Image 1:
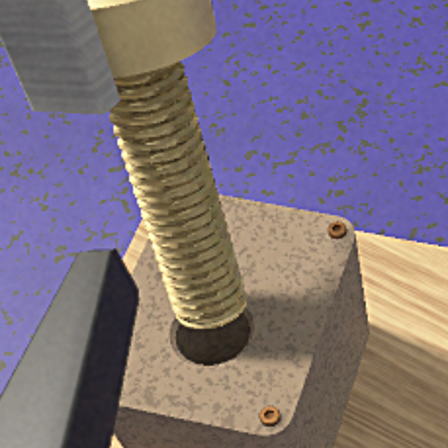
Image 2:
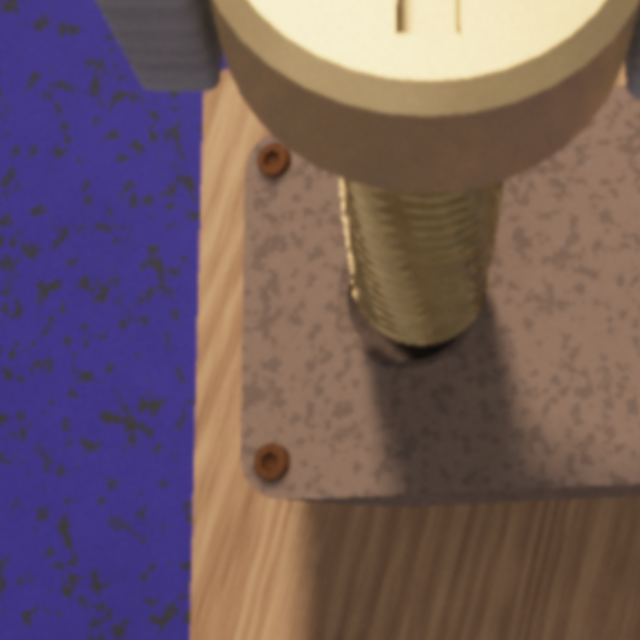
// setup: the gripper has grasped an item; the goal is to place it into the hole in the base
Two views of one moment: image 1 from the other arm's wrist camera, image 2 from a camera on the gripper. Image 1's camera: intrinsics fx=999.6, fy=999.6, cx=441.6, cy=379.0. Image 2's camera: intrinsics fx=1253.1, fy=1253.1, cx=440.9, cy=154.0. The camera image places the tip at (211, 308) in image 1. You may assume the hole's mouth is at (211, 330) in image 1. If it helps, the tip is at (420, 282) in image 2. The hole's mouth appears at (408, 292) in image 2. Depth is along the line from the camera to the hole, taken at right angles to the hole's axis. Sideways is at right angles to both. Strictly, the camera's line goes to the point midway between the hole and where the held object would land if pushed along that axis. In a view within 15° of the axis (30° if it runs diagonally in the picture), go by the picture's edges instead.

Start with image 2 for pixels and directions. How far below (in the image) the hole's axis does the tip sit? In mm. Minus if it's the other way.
-2.2
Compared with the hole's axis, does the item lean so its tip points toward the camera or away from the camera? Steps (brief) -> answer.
Tip at (420, 282)
50 mm back along its center line: (423, 126)
If it were straight, that would be at (286, 198)
The difference has a component of 67.5 px toward the camera
At about 8.23 px/mm, that's 67.5 / 8.23 = 8.2 mm
Its tail end leans asin(8.2 / 50) = 9° that way, so its tip points away from the camera
=> away
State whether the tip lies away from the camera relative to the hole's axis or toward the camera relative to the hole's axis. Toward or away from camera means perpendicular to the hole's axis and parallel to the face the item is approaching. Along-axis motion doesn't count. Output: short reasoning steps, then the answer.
Image 2: tip at (420, 282), hole at (408, 292)
Image 1: tip at (211, 308), hole at (211, 330)
Let g be the gap along the axis, d the offset away from image 2's camera, and s the offset downward in image 2
s ≈ -2.2 mm
In image 2 it looks -0.9 mm out along the axis: 0.35 g + 0.94 d + 0.02 s = -0.9
In image 1 it looks 5.7 mm out along the axis: 0.57 g - 0.25 d - 0.78 s = 5.7
Solving: g = 5.7 mm, d = -3.0 mm
=> toward
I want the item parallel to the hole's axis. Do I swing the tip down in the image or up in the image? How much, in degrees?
up, 17 degrees
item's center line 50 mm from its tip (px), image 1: (161, 140)
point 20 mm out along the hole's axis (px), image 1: (194, 289)
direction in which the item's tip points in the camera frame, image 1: [0.09, 0.74, 0.66]
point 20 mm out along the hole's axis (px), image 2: (363, 266)
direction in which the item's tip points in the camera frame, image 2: [-0.02, 0.44, 0.90]
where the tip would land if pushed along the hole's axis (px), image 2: (431, 289)
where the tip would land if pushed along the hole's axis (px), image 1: (216, 319)
